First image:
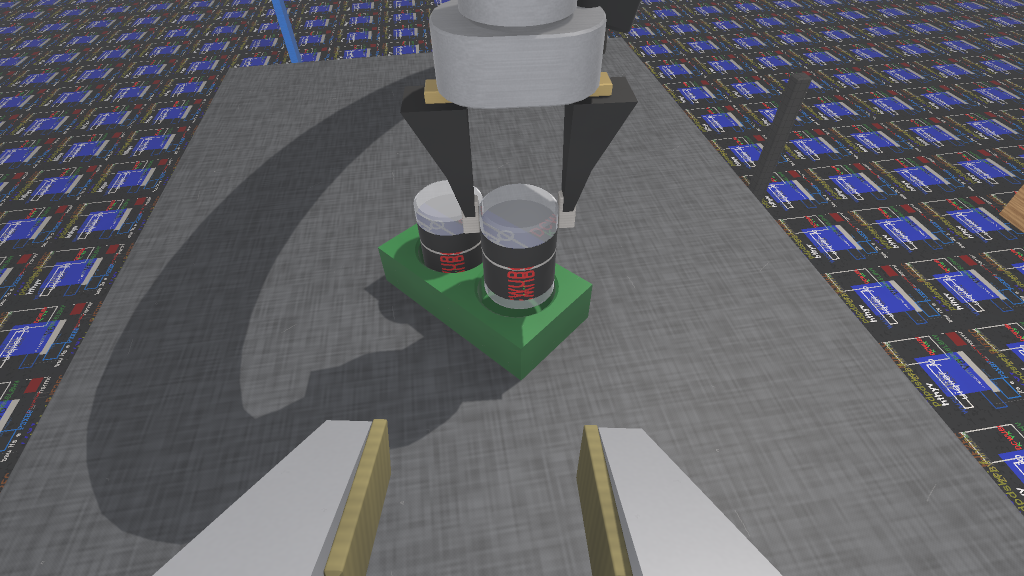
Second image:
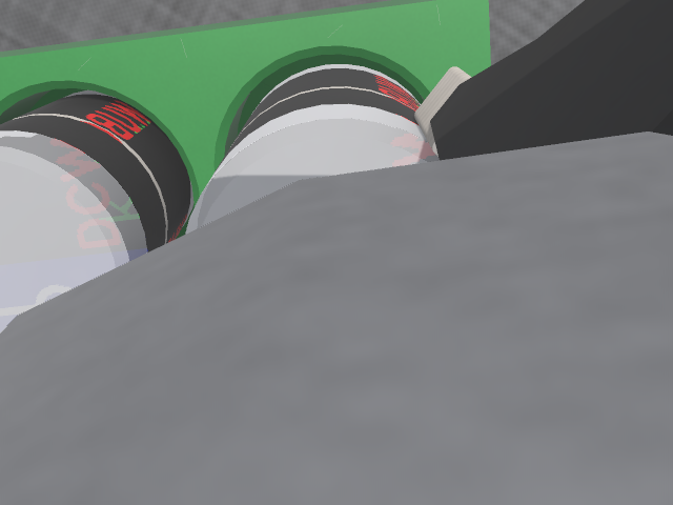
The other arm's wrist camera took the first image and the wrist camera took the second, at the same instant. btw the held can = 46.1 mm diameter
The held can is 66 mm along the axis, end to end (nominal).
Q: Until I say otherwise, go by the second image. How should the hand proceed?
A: It's lined up and straight, so push it straight in.
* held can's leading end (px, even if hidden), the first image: [519, 285]
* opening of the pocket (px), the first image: [516, 285]
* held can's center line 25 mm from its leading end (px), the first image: [519, 257]
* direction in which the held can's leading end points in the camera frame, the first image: [0.02, 0.70, 0.72]
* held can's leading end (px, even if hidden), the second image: [339, 164]
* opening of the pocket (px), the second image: [334, 170]
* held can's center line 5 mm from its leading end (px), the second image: [339, 170]
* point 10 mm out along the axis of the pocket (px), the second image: [334, 182]
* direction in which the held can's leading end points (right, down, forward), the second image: [0.00, -0.38, 0.93]
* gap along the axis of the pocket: 0 mm
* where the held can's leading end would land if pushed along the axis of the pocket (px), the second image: [339, 164]
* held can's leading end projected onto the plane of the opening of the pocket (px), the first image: [519, 285]
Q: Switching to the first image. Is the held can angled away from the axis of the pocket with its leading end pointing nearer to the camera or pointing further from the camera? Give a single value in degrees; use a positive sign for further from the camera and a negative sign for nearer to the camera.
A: 0
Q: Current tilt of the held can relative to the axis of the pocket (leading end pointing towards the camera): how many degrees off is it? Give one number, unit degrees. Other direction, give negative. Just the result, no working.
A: 0
